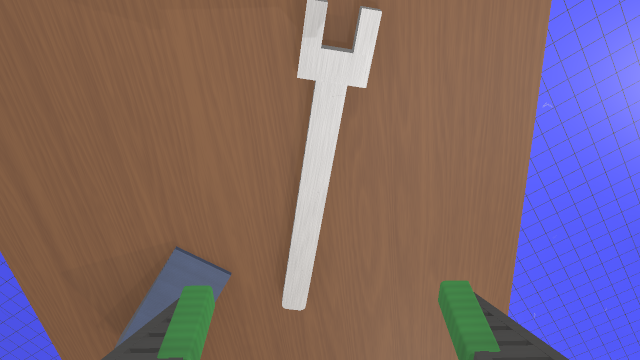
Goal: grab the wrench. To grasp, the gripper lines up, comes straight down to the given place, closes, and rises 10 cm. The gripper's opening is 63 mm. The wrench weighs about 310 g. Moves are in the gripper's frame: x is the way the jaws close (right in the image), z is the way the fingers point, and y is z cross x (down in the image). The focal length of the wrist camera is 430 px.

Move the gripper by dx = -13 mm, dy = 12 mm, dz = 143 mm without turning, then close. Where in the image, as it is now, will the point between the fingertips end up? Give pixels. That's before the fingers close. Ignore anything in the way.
(298, 138)

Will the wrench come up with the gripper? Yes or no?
Yes

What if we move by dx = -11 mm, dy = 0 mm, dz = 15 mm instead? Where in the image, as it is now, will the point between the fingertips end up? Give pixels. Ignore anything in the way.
(289, 259)

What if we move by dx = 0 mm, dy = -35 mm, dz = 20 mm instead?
(323, 148)

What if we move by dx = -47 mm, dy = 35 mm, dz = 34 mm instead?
(205, 301)
